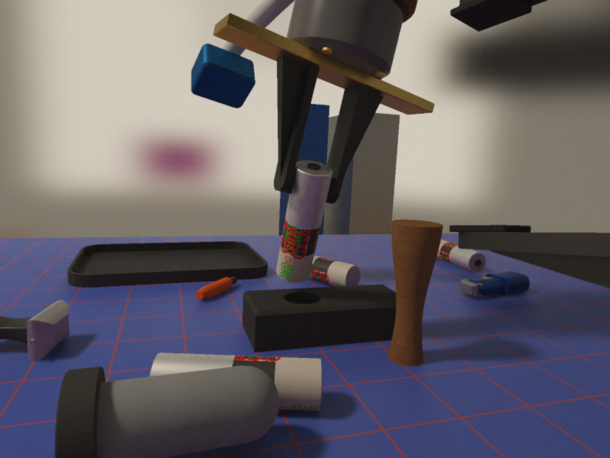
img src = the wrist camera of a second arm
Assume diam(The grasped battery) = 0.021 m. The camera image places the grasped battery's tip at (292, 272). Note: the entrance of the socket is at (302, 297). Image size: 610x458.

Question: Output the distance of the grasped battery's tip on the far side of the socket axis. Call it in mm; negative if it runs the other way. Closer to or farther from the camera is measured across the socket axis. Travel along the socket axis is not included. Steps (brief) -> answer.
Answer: Bottom at (292, 272), socket at (302, 297)
Gap along the axis ≈ 12.6 mm
Pushed straight in, it lands at (292, 292)
Its miss has a component of 4.9 px to the far side
Scale that way ≈ 0.51 px/mm
Offset = 4.9 / 0.51 = 9.6 mm
Answer: 9.6
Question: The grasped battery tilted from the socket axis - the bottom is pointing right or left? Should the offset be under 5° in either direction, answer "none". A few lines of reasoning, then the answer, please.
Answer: Bottom at (292, 272)
50 mm back along its center line: (307, 200)
If it were straight, that would be at (296, 191)
The difference has a component of 11.4 px right
At about 1.72 px/mm, that's 11.4 / 1.72 = 6.6 mm
Its back end leans asin(6.6 / 50) = 8° that way, so its bottom points left
Answer: left
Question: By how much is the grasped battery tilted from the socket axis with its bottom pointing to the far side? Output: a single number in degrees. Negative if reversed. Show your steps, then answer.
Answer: If it were straight, the grasped battery would be seen about 75° from end-on
It's seen about 55° from end-on
Its back end leans 75 - 55 = 20° to the near side, so its bottom points to the far side
Answer: 20
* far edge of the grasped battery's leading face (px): (294, 263)
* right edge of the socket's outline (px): (320, 298)
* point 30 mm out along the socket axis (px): (304, 248)
